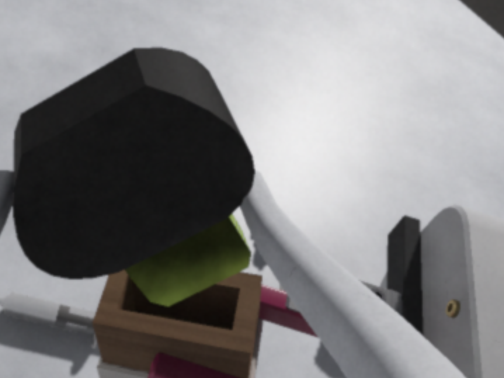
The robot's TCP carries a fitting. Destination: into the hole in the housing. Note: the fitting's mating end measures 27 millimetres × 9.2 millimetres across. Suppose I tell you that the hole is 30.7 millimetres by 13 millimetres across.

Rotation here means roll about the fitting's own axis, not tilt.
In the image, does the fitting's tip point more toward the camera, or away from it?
away

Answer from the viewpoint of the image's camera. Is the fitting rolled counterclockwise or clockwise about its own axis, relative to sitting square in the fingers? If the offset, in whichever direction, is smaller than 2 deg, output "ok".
counterclockwise

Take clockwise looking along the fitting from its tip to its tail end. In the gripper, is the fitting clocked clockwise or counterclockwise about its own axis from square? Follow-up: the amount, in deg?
9 deg clockwise

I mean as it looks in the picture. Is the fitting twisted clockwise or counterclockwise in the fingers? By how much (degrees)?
9 deg counterclockwise

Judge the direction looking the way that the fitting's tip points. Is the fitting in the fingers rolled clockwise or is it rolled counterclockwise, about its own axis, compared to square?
counterclockwise
